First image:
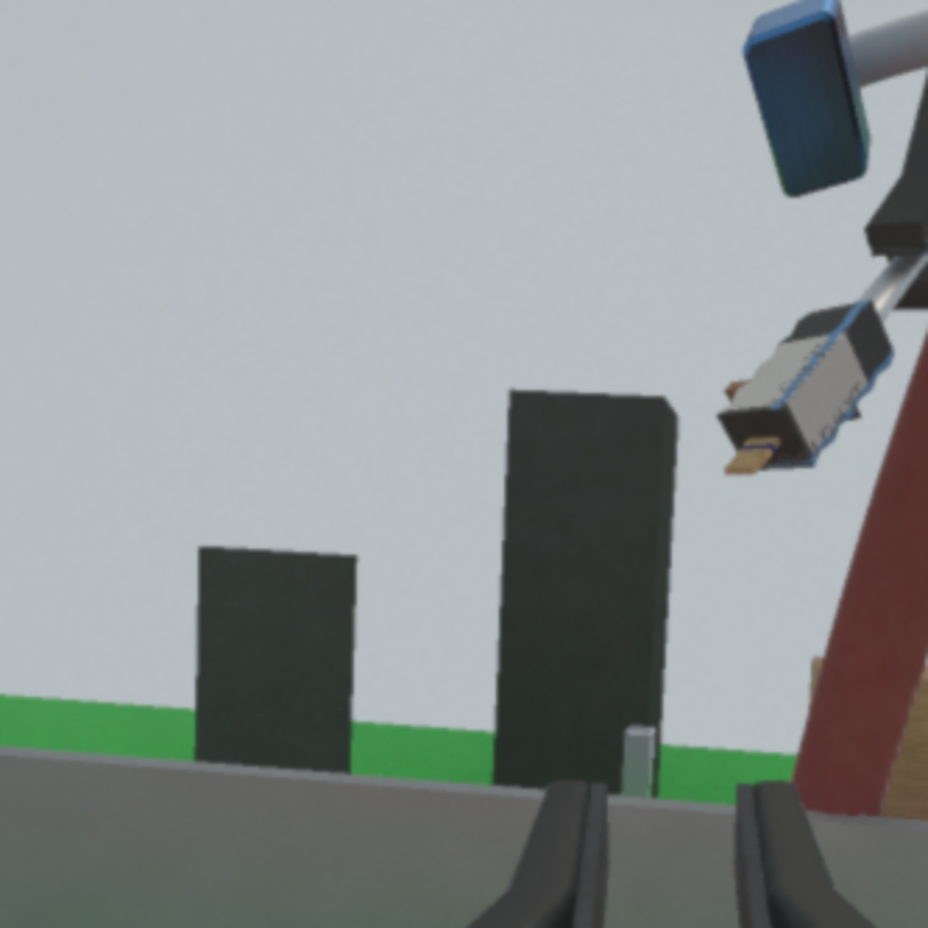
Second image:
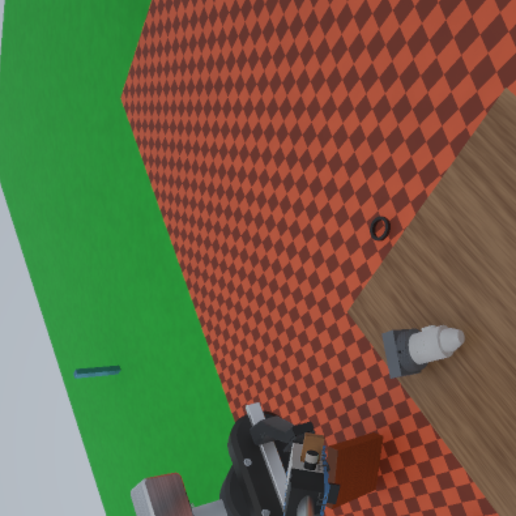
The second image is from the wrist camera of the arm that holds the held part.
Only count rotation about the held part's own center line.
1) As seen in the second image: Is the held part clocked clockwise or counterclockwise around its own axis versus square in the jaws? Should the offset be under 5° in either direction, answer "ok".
clockwise
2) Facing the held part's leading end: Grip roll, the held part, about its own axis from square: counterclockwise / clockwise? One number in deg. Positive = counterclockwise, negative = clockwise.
10
